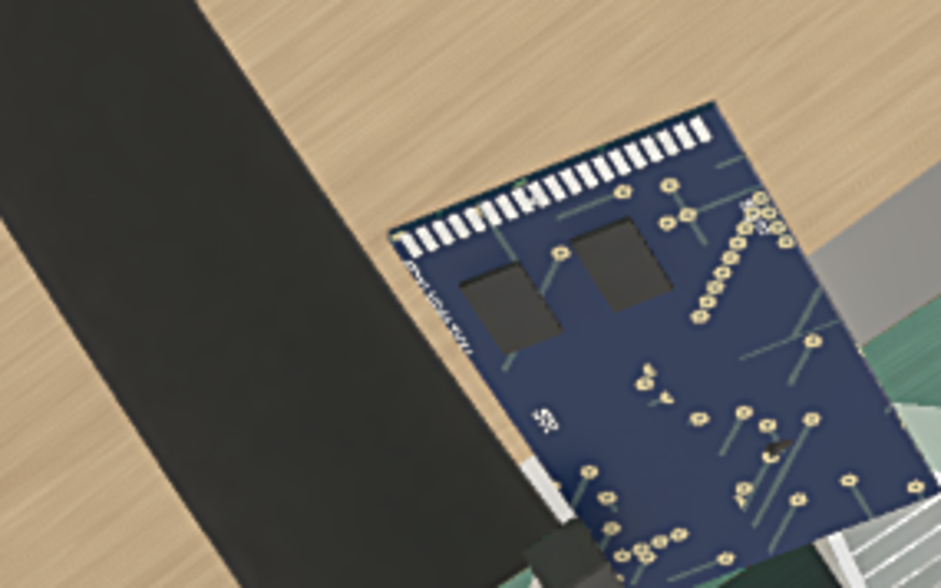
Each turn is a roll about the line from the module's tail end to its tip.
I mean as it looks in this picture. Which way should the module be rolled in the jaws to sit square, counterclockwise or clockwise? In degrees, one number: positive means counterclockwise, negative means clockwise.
19.0
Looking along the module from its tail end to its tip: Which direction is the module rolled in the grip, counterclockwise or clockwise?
counterclockwise
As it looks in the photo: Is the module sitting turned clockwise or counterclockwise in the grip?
clockwise
